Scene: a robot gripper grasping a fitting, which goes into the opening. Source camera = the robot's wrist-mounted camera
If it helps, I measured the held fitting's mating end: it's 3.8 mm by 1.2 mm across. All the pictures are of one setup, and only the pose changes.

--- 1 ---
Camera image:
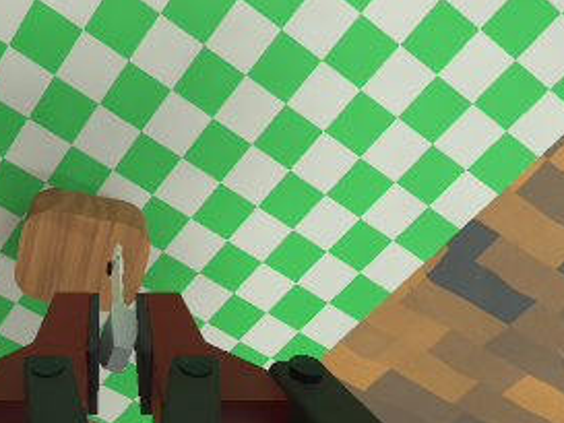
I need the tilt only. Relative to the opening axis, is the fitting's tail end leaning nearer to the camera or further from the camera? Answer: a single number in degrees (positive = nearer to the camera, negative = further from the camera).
5

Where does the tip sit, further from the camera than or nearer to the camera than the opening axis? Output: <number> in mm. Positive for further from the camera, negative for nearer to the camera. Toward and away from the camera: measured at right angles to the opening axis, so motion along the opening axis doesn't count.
-7.8

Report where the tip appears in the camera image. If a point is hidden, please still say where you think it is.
(116, 250)

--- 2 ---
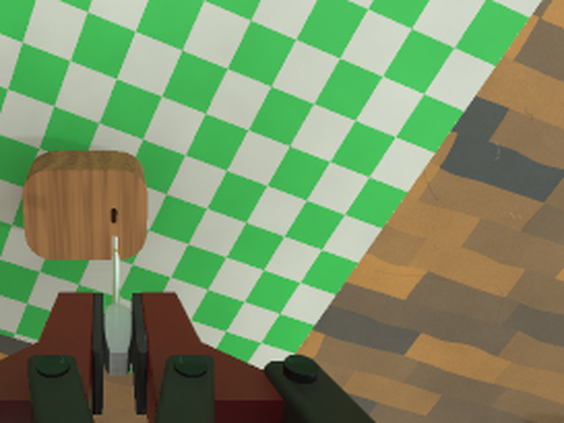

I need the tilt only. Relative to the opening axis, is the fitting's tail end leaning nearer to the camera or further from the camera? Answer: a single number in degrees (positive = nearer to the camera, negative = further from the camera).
0

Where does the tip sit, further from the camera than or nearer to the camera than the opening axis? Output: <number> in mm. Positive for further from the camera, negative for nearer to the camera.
0.0

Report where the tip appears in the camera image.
(114, 242)

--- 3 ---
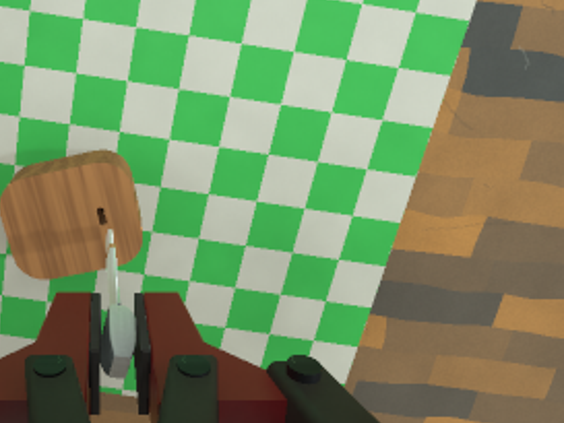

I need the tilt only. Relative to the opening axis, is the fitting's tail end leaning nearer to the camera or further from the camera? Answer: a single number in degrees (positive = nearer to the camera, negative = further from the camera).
-11

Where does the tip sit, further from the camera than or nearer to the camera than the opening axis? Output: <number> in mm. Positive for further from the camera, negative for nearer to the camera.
4.0

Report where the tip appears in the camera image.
(109, 235)

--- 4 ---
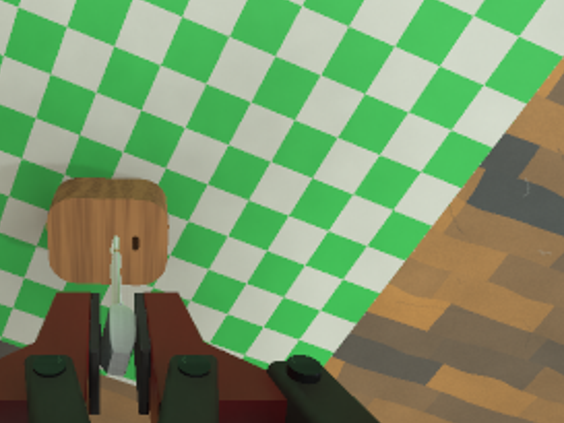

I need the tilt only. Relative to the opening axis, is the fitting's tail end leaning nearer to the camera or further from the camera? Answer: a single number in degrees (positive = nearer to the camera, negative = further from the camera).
1

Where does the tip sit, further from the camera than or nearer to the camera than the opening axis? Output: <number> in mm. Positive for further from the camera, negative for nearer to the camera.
-8.3

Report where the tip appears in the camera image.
(114, 242)

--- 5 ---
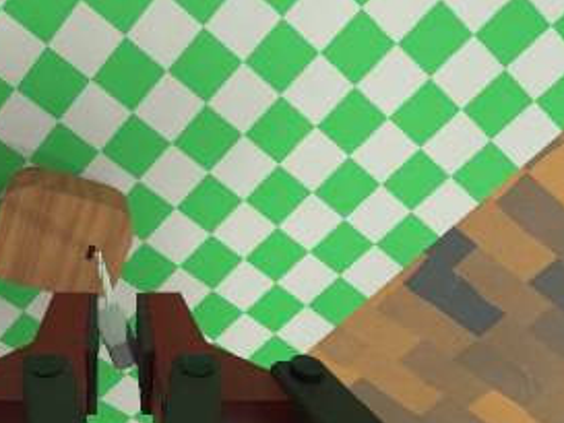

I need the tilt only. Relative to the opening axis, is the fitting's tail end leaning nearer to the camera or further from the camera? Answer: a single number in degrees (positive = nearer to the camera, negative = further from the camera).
7

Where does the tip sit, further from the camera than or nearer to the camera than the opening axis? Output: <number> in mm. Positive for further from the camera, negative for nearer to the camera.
1.1

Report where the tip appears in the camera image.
(99, 258)

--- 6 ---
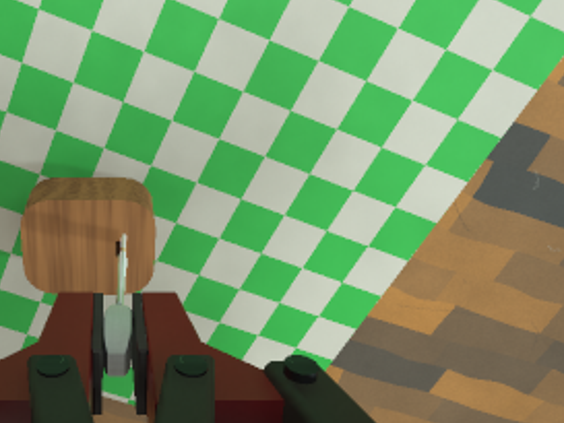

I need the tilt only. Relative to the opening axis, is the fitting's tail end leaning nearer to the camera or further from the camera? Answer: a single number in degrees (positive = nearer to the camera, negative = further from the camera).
-1

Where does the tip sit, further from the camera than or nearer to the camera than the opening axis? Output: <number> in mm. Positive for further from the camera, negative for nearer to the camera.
-3.1

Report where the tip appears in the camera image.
(123, 240)

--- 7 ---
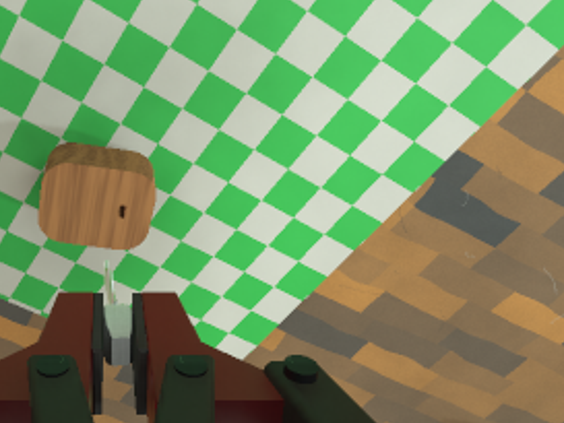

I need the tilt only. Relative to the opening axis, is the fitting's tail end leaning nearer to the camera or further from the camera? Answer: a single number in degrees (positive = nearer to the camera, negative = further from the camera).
18

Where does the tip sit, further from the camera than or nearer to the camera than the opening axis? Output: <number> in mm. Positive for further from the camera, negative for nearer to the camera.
-0.9

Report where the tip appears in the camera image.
(106, 267)

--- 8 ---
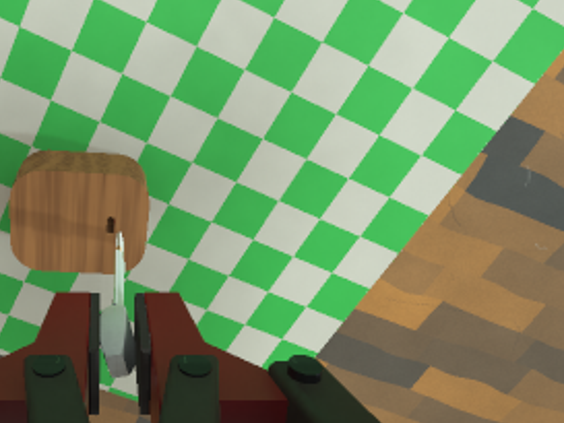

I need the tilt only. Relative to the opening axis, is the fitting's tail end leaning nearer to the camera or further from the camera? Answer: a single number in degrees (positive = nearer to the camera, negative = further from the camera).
-2

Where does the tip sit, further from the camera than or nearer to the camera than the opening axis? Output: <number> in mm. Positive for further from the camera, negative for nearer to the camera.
3.4

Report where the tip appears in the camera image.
(120, 238)
